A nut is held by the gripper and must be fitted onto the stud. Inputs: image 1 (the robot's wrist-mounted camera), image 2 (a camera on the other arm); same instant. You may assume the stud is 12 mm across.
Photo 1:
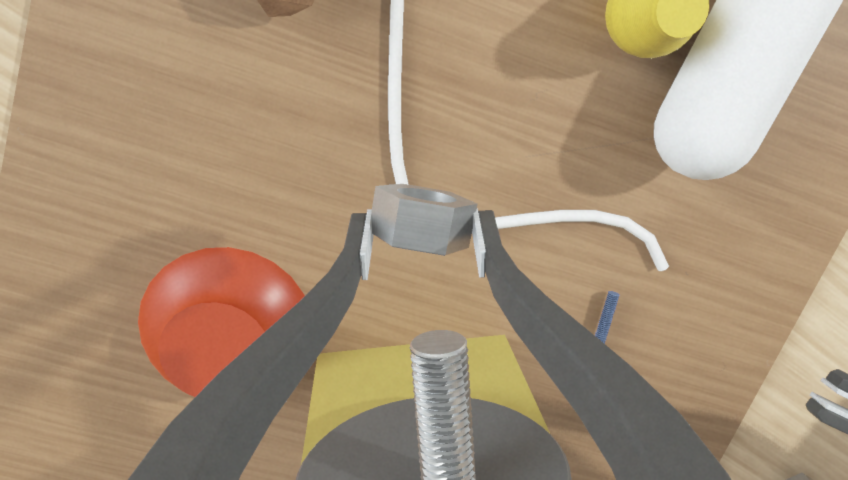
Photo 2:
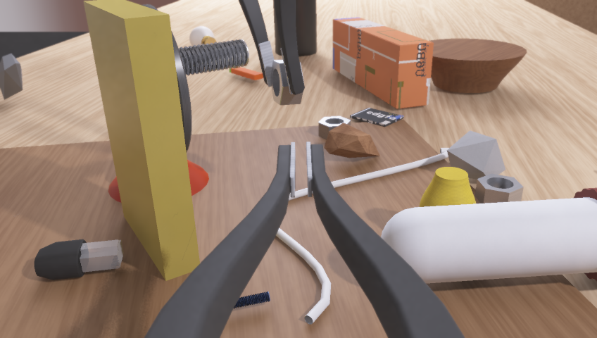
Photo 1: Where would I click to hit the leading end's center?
(418, 240)
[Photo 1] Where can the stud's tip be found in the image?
(438, 341)
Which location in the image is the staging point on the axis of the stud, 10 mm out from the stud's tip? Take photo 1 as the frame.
(435, 295)
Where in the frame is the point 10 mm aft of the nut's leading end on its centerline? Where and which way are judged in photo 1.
(426, 195)
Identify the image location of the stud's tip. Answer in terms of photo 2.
(243, 52)
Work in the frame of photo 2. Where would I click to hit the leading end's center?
(276, 82)
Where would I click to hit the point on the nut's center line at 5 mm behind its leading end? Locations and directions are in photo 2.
(286, 82)
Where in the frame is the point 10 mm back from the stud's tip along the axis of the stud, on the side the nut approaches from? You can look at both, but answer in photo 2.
(263, 49)
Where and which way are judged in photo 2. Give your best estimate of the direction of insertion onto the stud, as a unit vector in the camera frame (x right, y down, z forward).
[-0.85, 0.24, -0.47]
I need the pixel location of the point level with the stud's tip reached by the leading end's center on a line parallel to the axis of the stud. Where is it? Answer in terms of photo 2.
(244, 88)
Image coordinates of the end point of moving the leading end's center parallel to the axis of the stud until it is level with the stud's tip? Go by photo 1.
(424, 309)
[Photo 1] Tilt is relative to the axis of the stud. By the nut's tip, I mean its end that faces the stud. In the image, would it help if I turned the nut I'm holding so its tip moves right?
Yes
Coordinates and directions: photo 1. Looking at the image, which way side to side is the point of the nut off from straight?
Left
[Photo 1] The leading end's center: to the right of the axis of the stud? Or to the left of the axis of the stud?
Left
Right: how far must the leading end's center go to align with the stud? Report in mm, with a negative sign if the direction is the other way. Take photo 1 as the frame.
3
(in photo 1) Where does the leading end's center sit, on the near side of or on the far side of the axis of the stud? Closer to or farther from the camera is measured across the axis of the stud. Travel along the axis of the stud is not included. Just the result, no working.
Far side
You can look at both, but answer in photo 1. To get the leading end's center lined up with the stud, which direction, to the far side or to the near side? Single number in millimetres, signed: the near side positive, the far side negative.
16
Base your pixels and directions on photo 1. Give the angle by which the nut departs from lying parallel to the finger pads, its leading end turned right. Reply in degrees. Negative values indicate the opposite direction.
-11.2
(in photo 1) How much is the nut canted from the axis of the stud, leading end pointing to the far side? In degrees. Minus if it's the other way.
-3.7
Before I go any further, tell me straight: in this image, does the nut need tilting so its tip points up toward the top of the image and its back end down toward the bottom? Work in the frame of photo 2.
No
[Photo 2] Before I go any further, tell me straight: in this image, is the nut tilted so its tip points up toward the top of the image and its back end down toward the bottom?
Yes
